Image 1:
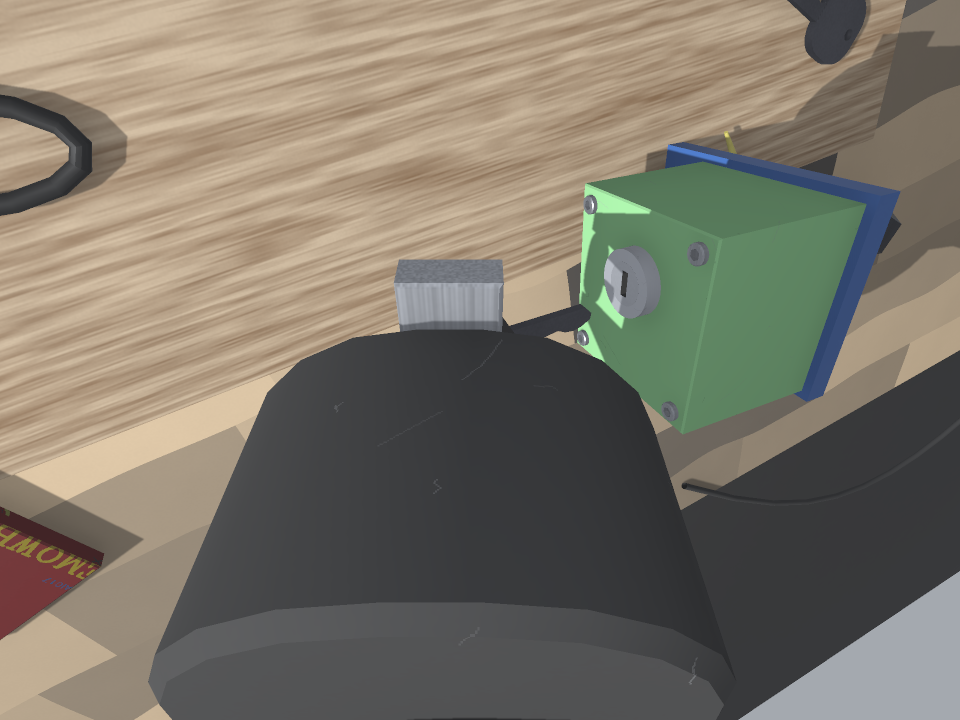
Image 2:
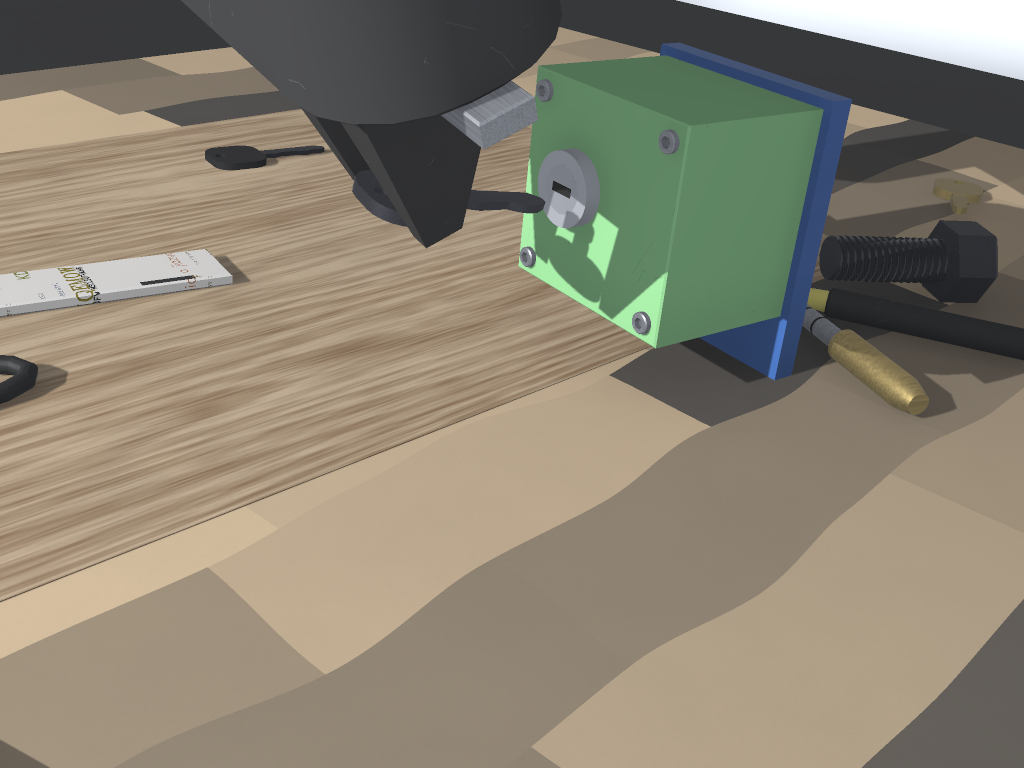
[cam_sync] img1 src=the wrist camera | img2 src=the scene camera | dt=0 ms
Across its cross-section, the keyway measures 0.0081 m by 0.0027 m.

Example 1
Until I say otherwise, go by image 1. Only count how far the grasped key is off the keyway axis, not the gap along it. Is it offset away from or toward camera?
Away
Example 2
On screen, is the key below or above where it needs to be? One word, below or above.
below
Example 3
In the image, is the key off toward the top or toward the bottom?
Bottom
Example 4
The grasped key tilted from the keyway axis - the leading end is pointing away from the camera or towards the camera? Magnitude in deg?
Away, 8.7°
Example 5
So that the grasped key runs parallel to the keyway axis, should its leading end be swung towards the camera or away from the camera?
Towards
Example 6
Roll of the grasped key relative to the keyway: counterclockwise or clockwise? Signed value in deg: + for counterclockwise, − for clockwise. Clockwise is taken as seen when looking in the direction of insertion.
-9.3
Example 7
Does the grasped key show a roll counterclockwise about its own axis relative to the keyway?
No
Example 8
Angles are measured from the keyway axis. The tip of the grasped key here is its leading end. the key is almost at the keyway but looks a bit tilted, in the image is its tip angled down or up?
its tip is angled up.
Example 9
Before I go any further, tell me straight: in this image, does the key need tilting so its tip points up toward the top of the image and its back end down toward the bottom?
No
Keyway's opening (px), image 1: x=624, y=284
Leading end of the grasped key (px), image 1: x=588, y=313
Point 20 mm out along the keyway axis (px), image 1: x=566, y=299
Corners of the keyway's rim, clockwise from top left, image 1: x=622, y=270, x=628, y=273, x=625, y=298, x=620, y=294
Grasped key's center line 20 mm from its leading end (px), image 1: x=534, y=331
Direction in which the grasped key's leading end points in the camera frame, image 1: [0.86, -0.29, 0.43]
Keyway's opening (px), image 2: x=561, y=189
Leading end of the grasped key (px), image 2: x=542, y=203
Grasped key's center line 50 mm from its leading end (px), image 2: x=376, y=197
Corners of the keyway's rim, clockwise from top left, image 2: x=553, y=180, x=571, y=189, x=570, y=198, x=552, y=189
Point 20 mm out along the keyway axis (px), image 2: x=502, y=198
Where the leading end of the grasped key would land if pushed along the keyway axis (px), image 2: x=577, y=198
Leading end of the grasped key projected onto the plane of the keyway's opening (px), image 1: x=622, y=304
